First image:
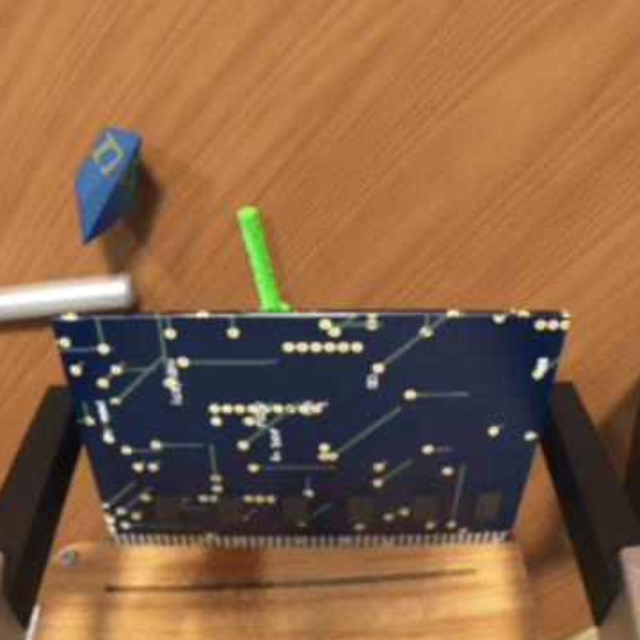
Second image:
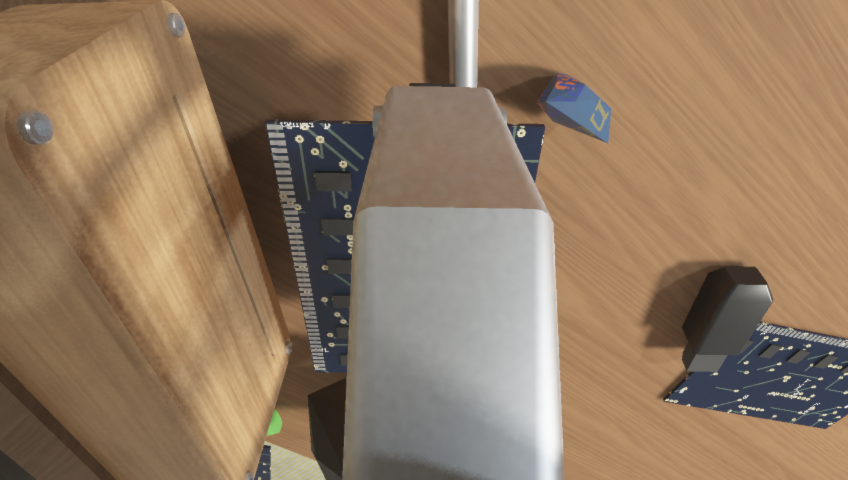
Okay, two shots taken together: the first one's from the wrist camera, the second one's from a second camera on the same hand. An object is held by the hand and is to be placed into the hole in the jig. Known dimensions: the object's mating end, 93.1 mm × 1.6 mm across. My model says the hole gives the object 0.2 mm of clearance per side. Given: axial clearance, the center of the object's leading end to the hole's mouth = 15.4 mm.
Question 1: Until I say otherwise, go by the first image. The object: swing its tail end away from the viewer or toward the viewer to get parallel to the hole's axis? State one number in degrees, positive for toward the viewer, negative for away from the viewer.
2
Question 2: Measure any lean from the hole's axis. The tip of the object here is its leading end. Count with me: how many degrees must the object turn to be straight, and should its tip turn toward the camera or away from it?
2 degrees, away from the camera.
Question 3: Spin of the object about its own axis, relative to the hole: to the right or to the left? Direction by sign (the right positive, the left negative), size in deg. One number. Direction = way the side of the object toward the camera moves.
-1
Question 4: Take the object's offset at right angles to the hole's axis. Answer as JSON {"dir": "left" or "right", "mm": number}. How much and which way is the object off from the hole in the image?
{"dir": "right", "mm": 7}
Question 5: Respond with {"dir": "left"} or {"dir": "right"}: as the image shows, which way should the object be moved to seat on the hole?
{"dir": "left"}
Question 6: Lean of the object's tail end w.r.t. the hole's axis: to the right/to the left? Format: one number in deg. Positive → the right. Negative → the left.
3
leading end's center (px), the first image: [311, 544]
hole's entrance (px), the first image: [288, 582]
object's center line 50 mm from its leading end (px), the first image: [310, 376]
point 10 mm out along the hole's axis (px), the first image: [285, 559]
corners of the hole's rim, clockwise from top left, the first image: [114, 584], [467, 566], [468, 572], [113, 590]
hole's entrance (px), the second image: [236, 254]
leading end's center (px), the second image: [295, 271]
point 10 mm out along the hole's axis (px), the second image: [271, 254]
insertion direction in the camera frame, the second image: [-1.00, 0.01, 0.05]
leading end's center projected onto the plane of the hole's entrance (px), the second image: [243, 271]
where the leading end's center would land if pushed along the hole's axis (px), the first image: [315, 580]
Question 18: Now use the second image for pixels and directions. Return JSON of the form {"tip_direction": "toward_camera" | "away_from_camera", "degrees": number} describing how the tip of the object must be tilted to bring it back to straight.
{"tip_direction": "away_from_camera", "degrees": 3}
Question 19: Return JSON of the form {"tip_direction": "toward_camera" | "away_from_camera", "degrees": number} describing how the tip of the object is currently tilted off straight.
{"tip_direction": "toward_camera", "degrees": 3}
